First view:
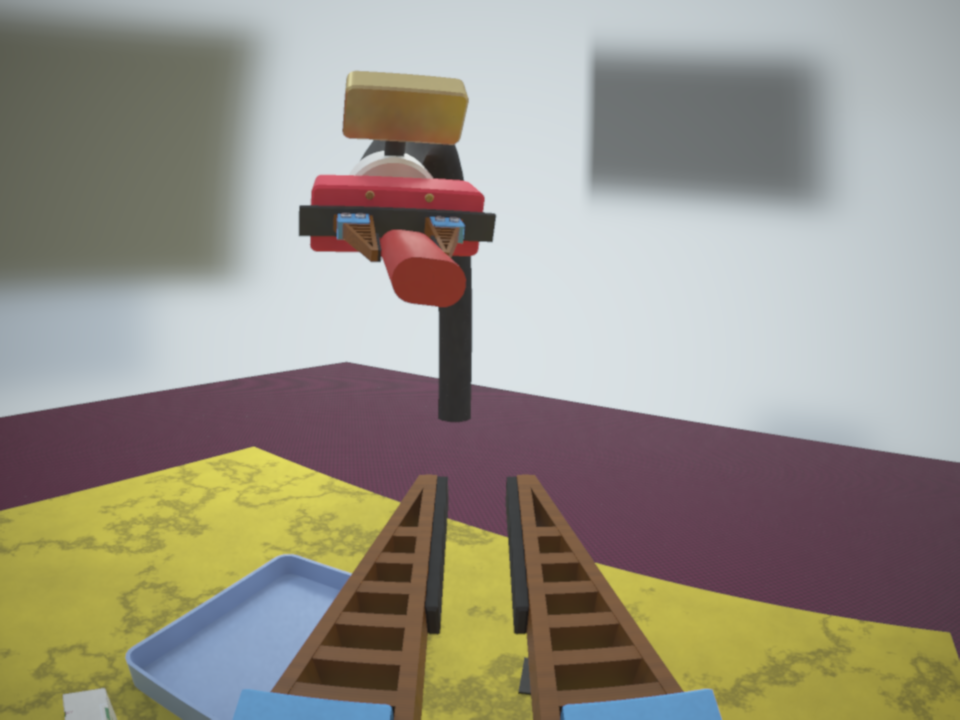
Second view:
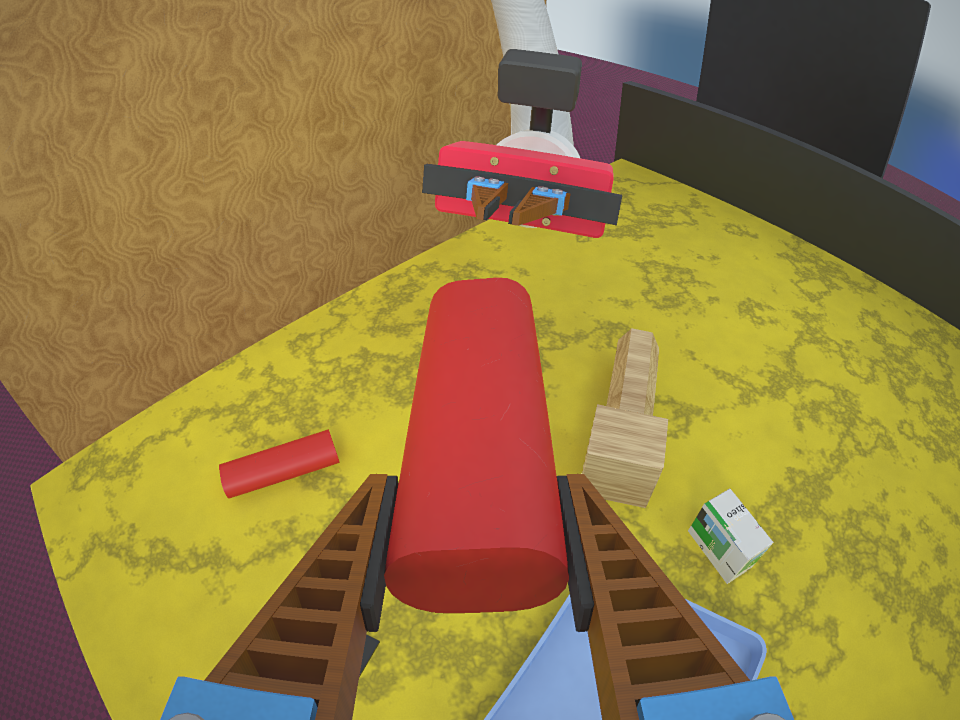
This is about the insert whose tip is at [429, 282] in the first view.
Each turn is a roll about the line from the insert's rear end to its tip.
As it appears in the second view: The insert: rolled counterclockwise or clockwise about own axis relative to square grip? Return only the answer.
counterclockwise

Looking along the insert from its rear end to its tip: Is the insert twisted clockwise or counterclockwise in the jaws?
counterclockwise

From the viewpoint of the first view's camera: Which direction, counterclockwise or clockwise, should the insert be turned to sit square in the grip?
counterclockwise
